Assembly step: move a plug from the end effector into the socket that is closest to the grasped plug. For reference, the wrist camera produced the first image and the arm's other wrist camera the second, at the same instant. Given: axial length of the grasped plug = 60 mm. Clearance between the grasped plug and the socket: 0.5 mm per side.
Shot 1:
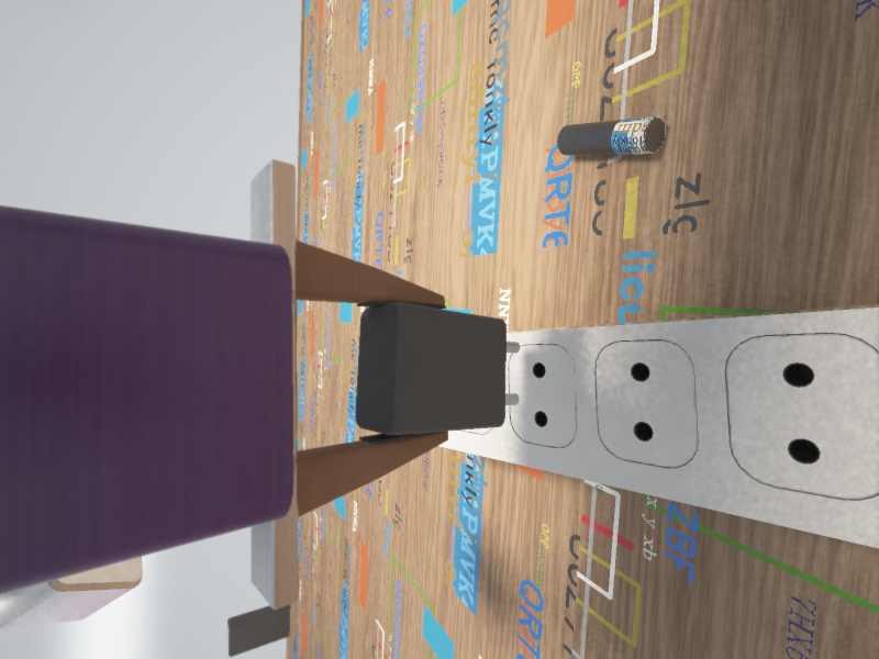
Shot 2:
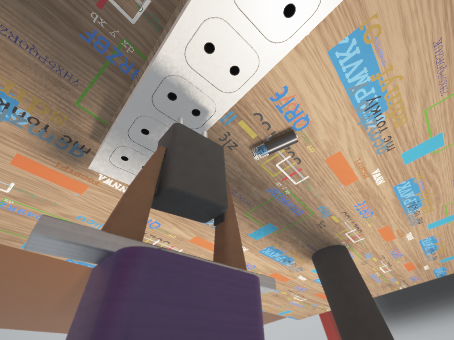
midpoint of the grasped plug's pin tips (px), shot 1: [516, 373]

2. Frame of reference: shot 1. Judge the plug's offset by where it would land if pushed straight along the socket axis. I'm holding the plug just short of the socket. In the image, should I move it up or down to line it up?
down
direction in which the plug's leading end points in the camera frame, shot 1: [0.77, 0.09, 0.63]
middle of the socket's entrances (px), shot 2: [184, 105]
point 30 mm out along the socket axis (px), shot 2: [178, 134]
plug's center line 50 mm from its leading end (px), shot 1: [405, 368]

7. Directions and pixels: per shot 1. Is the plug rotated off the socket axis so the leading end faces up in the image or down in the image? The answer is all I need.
down

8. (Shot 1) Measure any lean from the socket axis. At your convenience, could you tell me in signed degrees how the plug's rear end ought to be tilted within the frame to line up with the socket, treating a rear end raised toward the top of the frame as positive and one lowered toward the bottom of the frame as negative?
-4.6°
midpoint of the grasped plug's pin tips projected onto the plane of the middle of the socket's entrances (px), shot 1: [540, 371]
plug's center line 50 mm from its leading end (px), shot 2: [190, 190]
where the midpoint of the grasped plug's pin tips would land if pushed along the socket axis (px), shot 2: [195, 113]

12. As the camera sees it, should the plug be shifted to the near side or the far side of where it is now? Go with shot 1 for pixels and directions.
the far side

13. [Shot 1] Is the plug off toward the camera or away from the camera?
toward the camera
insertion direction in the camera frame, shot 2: [0.00, -0.77, 0.64]
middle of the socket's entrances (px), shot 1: [539, 394]
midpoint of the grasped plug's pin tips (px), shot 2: [192, 126]

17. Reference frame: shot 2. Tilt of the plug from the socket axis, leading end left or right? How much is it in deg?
left, 4.4 degrees

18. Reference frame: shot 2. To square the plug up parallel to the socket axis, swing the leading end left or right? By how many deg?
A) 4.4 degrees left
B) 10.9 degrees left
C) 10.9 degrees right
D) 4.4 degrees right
D

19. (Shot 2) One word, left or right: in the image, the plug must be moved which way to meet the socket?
left

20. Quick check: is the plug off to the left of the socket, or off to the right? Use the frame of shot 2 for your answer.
It's off to the right.

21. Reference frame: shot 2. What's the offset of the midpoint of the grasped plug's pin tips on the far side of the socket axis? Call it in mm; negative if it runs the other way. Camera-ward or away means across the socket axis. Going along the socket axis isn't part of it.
4

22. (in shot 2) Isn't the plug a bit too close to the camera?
No
